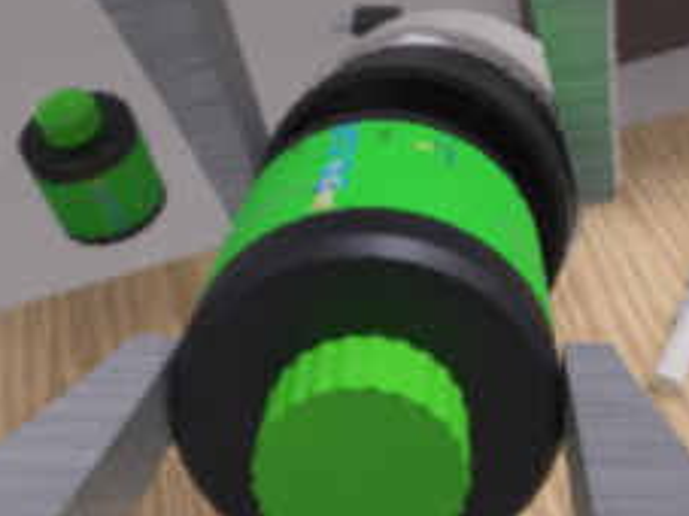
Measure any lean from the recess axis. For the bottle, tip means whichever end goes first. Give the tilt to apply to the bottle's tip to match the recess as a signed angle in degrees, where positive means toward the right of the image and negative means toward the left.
+12.9°
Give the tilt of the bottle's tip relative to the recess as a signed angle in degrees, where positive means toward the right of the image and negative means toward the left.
-12.9°
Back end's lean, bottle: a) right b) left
a
